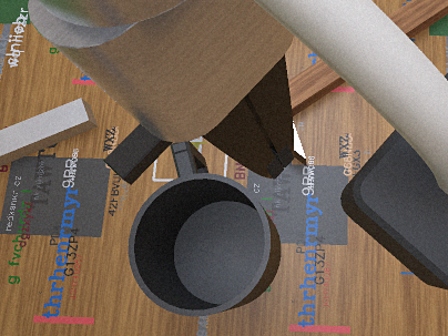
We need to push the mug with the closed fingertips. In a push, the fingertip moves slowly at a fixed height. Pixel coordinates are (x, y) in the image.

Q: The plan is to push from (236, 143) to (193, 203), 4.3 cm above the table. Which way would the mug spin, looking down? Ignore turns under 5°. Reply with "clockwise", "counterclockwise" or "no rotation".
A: counterclockwise
